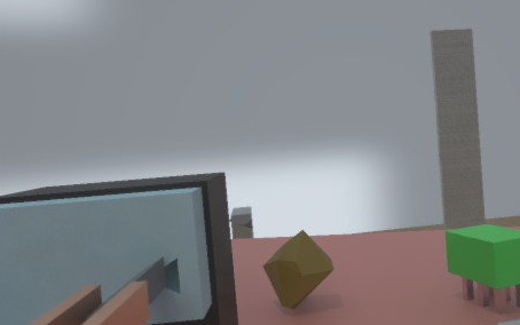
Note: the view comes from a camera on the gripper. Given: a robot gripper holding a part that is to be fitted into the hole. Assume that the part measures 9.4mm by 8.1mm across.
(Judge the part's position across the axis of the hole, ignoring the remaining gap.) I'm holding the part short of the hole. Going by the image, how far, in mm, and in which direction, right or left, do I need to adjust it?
3.1 mm, right
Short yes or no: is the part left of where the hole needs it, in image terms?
Yes
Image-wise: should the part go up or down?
Down
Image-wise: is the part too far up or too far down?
Too far up
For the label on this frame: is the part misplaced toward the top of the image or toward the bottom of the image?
Top
